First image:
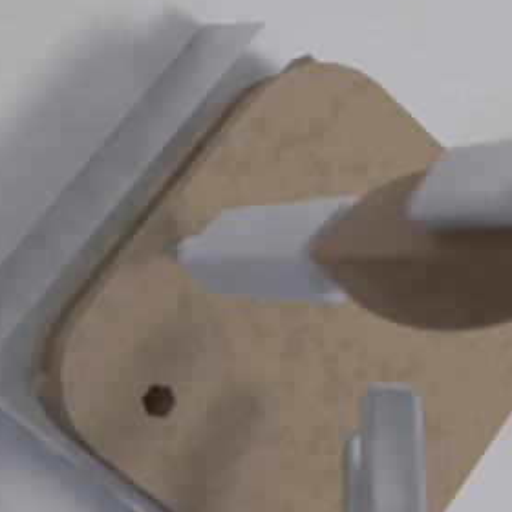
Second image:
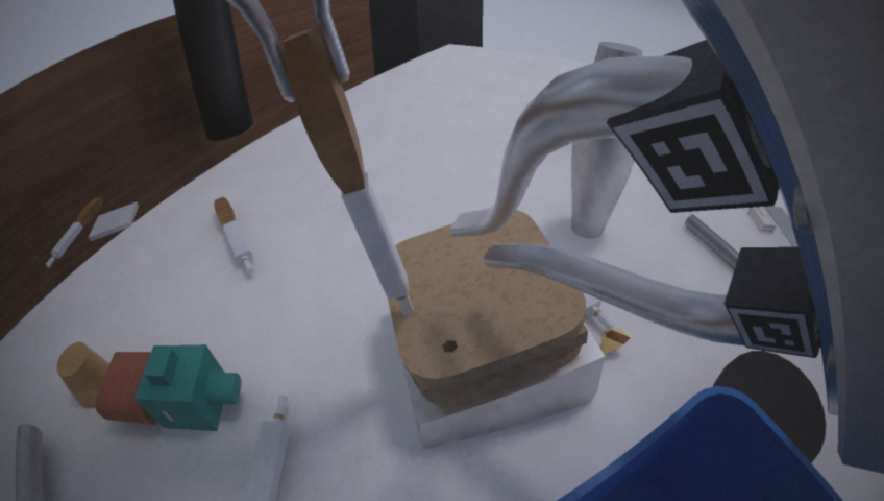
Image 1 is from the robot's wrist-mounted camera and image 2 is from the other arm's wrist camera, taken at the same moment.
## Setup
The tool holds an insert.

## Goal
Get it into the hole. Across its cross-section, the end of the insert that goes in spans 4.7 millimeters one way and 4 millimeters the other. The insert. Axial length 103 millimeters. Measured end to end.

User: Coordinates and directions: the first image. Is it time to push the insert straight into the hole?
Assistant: No. Turn the insert 5° counterclockwise, as seen from its tail end. Shift the insert 2.3 cm down in the image and 0.1 cm towards the camera. Then guide it straight in.
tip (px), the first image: (189, 252)
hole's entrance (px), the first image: (158, 401)
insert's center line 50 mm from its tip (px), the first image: (317, 249)
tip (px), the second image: (408, 312)
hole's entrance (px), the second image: (449, 346)
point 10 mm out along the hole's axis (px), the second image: (443, 329)
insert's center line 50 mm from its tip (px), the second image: (363, 206)
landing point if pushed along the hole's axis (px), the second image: (408, 312)
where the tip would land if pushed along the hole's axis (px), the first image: (189, 252)

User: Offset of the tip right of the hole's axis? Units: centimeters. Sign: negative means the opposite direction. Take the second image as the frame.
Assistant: -0.9

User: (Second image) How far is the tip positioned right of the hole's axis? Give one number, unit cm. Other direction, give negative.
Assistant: -0.9
